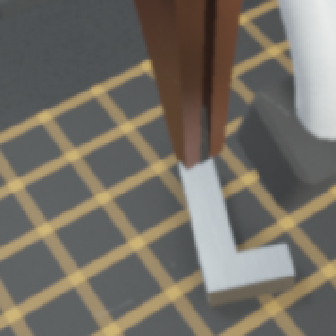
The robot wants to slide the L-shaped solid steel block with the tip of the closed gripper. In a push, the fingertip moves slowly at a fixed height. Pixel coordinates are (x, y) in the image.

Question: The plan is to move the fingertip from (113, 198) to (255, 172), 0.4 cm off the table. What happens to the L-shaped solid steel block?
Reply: It slides, and turns clockwise by about 45° (seen from above).
